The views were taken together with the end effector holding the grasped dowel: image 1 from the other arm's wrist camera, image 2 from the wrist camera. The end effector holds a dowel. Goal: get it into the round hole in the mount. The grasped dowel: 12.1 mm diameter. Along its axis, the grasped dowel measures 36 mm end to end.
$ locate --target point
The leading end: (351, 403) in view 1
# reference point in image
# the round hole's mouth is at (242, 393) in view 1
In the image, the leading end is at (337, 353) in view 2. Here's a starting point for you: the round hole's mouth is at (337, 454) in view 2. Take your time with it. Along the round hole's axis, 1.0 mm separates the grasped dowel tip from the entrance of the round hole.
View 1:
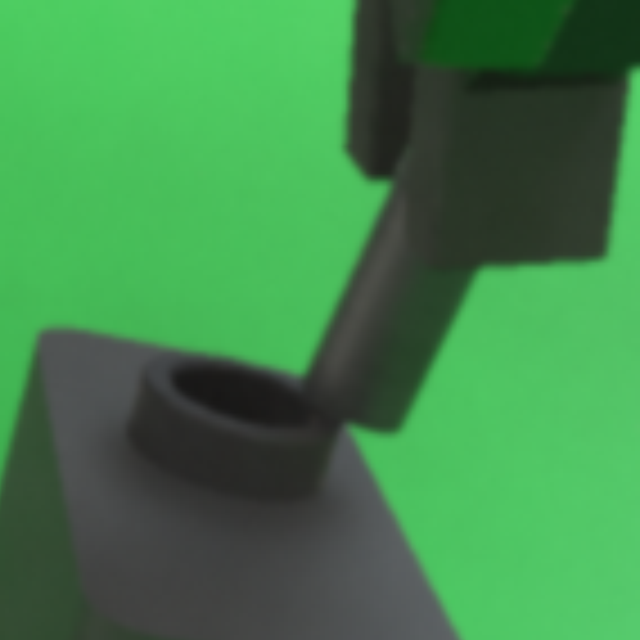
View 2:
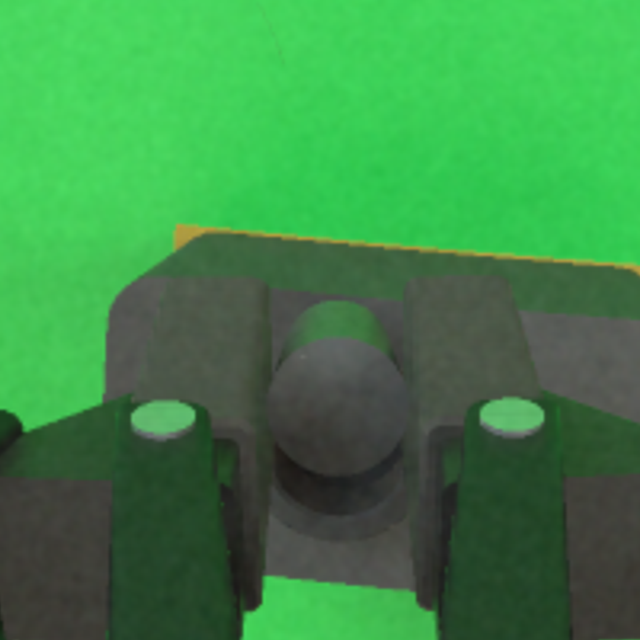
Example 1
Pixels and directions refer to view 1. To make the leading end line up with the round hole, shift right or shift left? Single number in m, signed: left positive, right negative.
0.011
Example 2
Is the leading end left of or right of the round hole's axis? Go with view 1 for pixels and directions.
Right
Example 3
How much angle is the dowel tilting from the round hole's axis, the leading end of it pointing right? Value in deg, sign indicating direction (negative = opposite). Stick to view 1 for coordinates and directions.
-7
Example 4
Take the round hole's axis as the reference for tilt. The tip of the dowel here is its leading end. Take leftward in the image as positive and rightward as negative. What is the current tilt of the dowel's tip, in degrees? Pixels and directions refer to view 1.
7°
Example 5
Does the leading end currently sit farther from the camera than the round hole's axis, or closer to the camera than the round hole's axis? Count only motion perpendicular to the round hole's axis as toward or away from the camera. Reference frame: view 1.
Farther
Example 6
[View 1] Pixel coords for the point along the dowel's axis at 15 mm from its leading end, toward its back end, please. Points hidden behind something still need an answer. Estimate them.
(408, 282)
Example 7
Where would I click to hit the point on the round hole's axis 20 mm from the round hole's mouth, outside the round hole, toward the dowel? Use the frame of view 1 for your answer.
(294, 218)
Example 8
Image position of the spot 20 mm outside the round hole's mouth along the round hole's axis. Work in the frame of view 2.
(319, 513)
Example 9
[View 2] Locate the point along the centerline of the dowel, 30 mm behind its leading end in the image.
(337, 396)
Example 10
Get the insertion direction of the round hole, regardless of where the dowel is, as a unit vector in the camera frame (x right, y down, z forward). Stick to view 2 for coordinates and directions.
[0.09, -0.03, 1.00]
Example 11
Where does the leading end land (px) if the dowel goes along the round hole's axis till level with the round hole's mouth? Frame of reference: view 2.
(338, 351)
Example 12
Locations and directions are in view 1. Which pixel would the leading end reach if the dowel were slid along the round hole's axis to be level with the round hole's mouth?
(349, 411)
